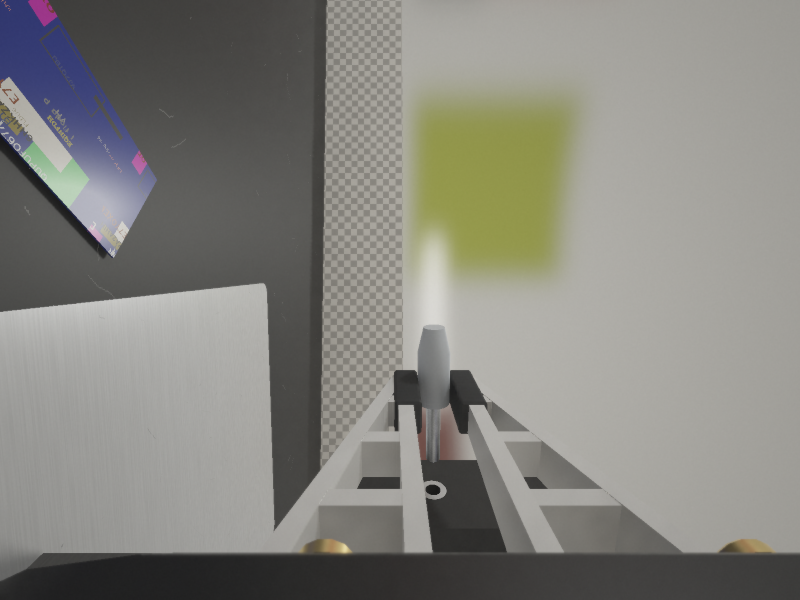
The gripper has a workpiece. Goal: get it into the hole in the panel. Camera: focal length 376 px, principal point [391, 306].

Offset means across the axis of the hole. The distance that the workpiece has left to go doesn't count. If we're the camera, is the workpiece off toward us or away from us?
away from us
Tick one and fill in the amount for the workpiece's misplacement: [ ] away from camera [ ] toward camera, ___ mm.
Away from camera, 1.7 mm
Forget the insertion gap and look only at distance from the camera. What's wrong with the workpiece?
Too far from the camera.
